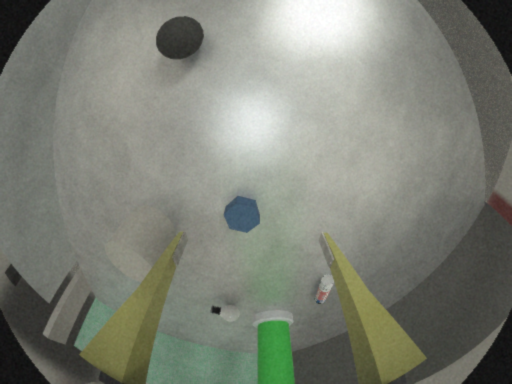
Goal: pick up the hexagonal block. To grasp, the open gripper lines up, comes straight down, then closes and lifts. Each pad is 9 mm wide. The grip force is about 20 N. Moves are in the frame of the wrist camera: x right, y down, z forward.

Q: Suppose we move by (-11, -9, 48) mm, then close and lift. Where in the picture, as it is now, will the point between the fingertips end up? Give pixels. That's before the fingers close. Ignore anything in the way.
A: (242, 216)

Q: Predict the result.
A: It's held firmly, and lifts cleanly.

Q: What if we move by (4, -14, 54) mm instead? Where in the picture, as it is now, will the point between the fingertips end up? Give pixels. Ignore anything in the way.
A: (257, 210)

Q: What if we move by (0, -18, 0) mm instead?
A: (253, 213)

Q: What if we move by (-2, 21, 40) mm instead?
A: (251, 248)

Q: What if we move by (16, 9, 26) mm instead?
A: (272, 240)

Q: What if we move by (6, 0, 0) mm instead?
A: (260, 238)

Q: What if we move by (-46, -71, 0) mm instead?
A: (192, 142)

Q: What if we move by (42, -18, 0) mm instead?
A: (310, 212)

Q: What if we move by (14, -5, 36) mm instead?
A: (269, 222)
